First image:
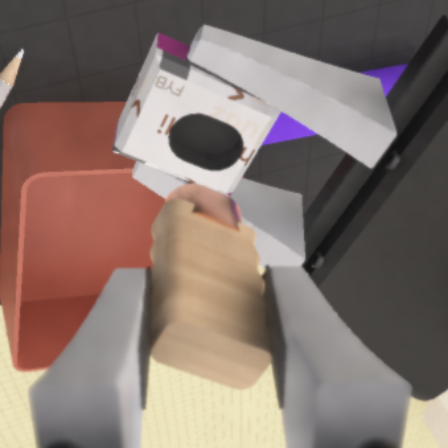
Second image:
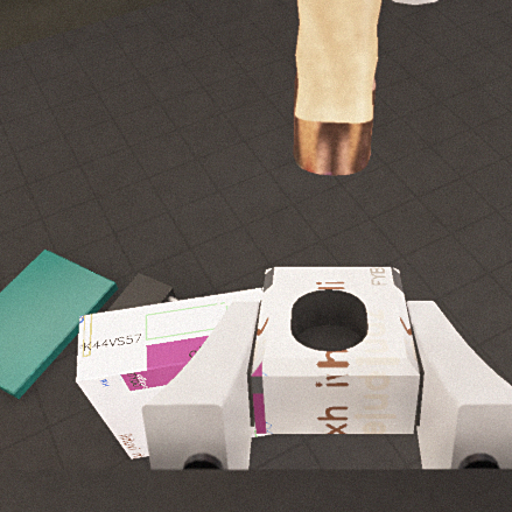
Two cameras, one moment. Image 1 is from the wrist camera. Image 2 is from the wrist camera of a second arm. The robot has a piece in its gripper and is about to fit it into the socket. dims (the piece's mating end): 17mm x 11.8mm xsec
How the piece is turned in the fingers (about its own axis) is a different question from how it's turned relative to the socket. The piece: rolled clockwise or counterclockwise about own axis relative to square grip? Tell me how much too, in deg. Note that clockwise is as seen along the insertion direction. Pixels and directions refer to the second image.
27° clockwise
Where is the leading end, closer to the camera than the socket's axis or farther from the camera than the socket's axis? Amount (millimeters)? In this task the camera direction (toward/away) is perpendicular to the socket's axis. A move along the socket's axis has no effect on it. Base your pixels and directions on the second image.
2 mm farther
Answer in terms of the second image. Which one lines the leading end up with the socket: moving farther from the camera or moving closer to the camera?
closer
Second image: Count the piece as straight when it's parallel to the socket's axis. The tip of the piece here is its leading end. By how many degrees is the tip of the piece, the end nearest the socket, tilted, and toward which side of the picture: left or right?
2° to the left
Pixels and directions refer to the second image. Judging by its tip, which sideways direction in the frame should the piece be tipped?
Right
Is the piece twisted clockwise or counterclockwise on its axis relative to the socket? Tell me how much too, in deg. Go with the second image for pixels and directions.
1° clockwise
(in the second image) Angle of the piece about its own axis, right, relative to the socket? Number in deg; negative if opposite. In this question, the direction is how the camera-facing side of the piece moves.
-1
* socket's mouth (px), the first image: [206, 143]
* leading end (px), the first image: [202, 210]
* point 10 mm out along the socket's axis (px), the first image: [206, 163]
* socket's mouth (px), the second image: [329, 318]
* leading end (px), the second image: [331, 155]
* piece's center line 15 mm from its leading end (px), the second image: [336, 56]
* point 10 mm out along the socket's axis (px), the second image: [329, 272]
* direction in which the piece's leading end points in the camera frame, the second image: [-0.03, 0.83, 0.56]
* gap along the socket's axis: 31 mm
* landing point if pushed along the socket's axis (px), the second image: [330, 312]
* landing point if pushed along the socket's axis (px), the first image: [200, 139]
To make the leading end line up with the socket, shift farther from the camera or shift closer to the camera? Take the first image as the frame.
farther
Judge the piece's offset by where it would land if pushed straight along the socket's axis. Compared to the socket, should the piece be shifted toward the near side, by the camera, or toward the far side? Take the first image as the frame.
Toward the far side, 1 mm.
